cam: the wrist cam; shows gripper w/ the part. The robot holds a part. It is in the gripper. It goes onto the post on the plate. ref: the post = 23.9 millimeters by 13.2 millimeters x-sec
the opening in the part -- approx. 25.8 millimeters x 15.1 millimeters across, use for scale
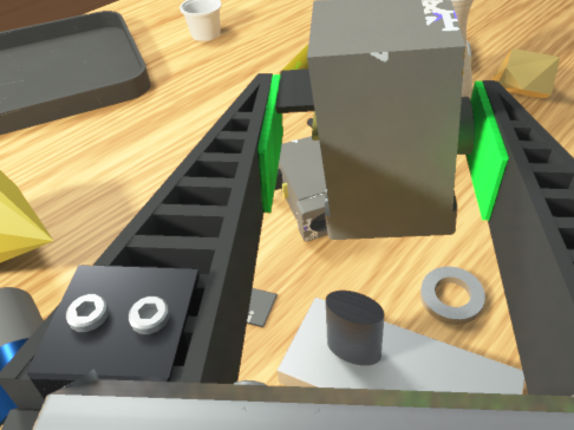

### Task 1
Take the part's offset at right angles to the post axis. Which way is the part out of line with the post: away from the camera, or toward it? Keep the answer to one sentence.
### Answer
It is out of line toward the camera.

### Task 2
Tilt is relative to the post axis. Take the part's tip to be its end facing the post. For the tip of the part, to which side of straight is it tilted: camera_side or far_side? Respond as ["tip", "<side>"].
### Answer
["tip", "far_side"]

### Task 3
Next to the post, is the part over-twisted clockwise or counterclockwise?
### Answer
counterclockwise

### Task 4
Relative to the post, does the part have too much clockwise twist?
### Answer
No.

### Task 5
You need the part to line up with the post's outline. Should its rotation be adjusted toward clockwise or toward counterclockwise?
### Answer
It should be adjusted toward clockwise.

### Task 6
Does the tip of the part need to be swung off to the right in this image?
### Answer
No.

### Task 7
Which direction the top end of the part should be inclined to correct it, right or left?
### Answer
It should be inclined to the right.

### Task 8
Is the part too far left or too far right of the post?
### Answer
right

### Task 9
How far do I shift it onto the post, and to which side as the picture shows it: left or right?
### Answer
9.6 mm to the left
